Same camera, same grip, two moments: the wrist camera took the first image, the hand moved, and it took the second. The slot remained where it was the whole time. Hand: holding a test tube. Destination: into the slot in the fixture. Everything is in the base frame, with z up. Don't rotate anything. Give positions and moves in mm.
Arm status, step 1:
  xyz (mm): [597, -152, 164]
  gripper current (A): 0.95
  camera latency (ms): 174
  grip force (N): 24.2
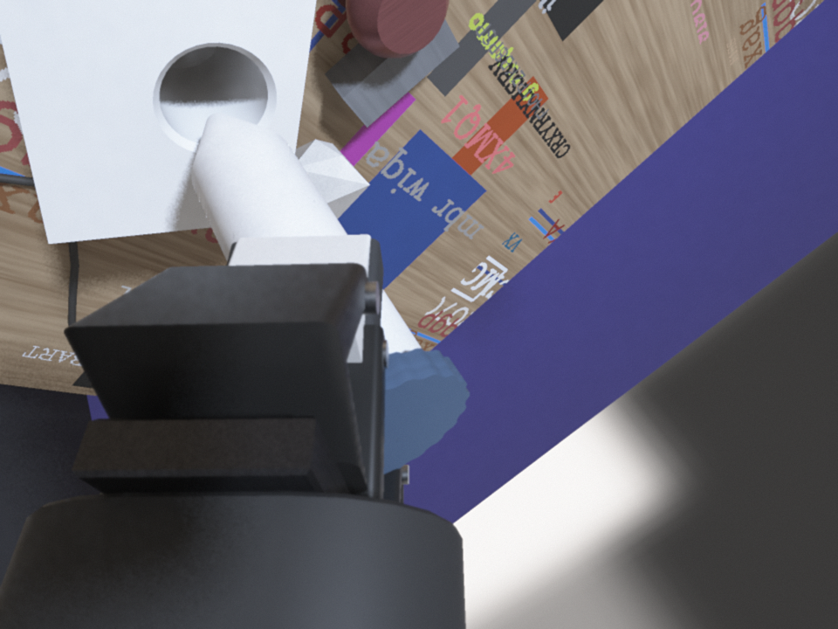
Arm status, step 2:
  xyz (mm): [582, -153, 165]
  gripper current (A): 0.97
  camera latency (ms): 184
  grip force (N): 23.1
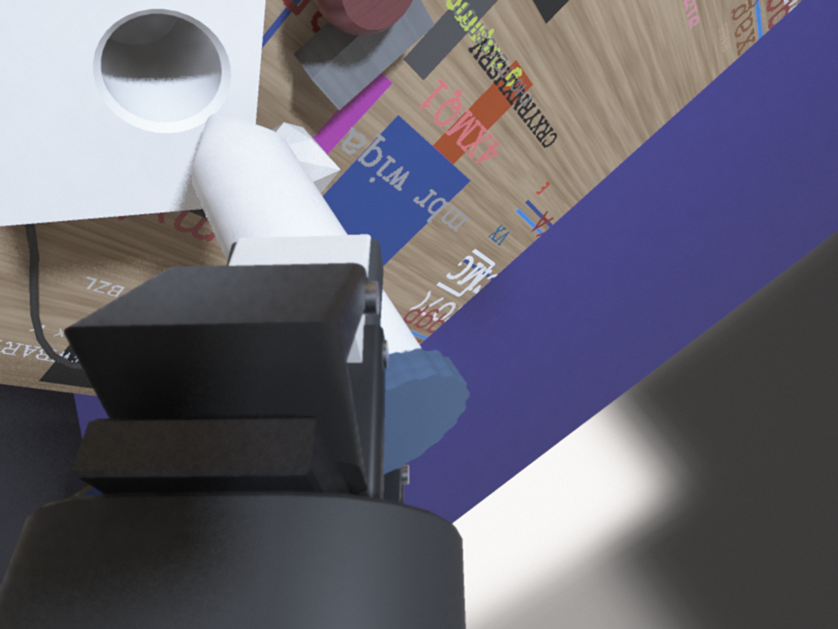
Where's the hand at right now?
[582, -153, 165]
